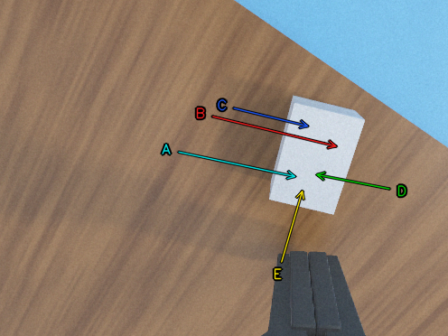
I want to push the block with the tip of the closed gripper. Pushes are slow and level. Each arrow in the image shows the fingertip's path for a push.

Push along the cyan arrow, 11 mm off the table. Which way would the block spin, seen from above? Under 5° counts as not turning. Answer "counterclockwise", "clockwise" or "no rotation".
counterclockwise
